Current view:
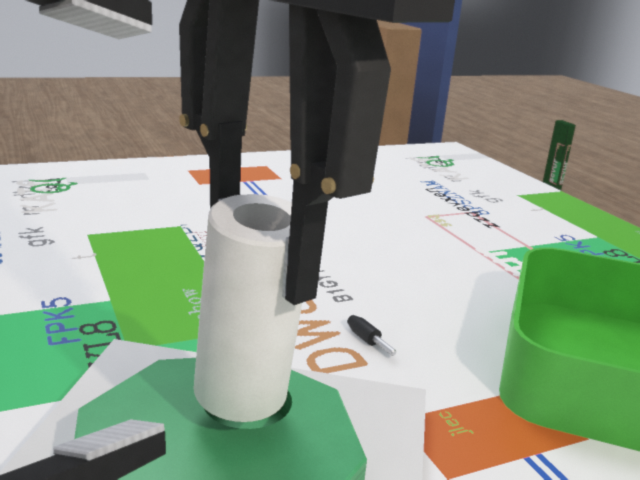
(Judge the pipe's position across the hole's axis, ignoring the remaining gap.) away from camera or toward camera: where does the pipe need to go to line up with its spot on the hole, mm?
away from camera, 10.6 mm

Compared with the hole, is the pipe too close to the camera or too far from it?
Too close

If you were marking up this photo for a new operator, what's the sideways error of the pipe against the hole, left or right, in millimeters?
Left, 2.9 mm

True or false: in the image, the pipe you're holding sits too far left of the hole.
True

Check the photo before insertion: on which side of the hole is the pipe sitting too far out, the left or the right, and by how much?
The left, 2.9 mm

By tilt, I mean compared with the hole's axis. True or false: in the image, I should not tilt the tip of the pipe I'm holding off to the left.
True

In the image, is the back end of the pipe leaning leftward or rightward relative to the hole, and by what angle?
Rightward, 4°

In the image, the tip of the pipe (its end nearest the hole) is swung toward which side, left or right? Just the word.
left

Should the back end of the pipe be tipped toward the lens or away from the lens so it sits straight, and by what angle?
Away from the lens, 6°
